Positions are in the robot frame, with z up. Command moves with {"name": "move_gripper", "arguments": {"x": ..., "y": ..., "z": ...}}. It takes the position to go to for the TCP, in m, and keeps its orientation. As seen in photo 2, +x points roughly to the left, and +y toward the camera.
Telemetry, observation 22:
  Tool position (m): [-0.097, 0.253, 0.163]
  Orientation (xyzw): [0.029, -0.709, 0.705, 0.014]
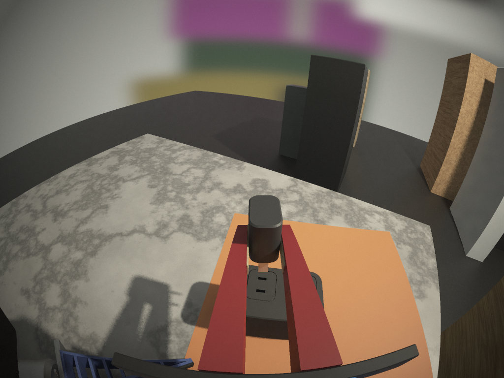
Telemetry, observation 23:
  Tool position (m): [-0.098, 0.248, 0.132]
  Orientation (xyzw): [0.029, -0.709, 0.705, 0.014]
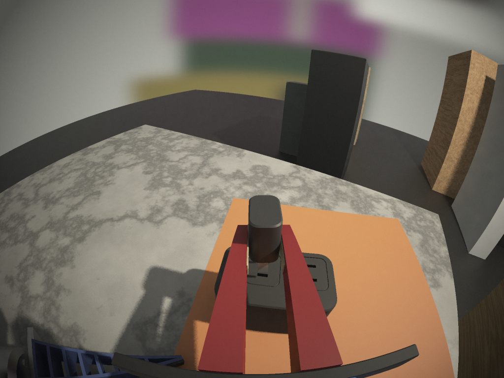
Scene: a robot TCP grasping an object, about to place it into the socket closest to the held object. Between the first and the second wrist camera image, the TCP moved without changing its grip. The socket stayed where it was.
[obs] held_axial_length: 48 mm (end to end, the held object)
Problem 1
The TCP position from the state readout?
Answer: [-0.098, 0.248, 0.132]
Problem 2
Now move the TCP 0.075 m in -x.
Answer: {"name": "move_gripper", "arguments": {"x": -0.173, "y": 0.248, "z": 0.132}}
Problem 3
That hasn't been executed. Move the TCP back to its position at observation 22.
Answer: {"name": "move_gripper", "arguments": {"x": -0.097, "y": 0.253, "z": 0.163}}
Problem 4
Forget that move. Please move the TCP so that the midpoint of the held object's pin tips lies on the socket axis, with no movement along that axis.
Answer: {"name": "move_gripper", "arguments": {"x": -0.099, "y": 0.245, "z": 0.132}}
